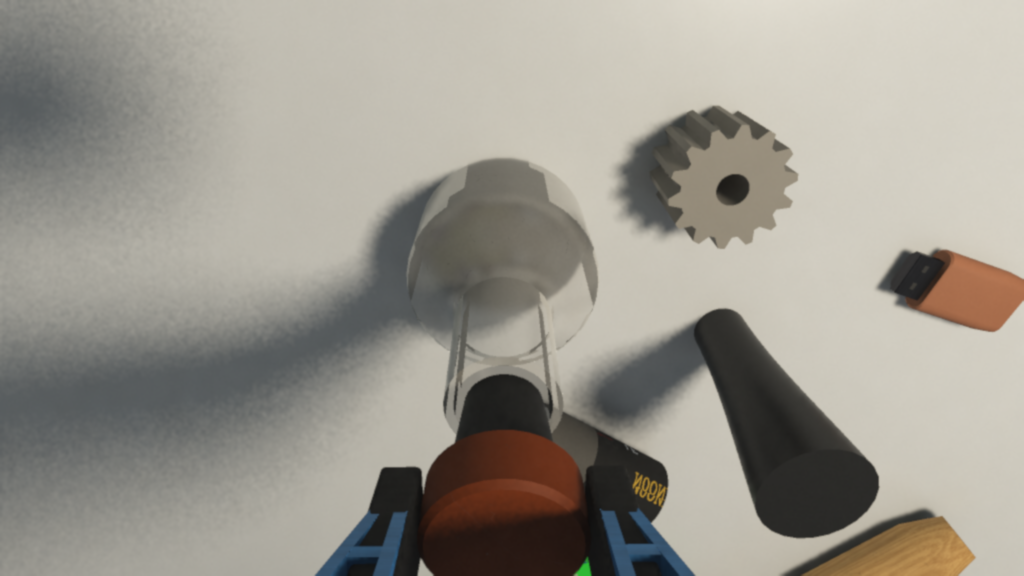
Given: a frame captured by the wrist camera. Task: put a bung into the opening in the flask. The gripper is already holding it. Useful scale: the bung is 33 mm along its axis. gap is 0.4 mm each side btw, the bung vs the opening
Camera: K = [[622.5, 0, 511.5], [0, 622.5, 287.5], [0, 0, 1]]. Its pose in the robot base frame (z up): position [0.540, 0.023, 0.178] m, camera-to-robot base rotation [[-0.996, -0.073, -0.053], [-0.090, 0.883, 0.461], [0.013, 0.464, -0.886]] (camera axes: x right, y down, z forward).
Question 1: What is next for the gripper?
It's lined up and straight, so push it straight in.
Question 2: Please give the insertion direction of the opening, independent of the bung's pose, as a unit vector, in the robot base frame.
[0.00, 0.00, -1.00]
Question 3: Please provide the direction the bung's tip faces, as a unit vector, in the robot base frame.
[0.00, 0.00, -1.00]
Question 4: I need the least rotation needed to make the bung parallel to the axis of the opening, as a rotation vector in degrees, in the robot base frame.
[0, 0, 0]
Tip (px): [503, 406]
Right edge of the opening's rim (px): [553, 406]
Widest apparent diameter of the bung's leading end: 80 px
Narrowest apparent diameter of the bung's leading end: 63 px
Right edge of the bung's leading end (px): [543, 406]
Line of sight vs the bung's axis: 39°
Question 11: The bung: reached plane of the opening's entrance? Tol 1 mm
Yes
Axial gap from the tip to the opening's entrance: 0.2 mm
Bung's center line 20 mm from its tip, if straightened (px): [504, 483]
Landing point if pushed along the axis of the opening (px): [503, 406]
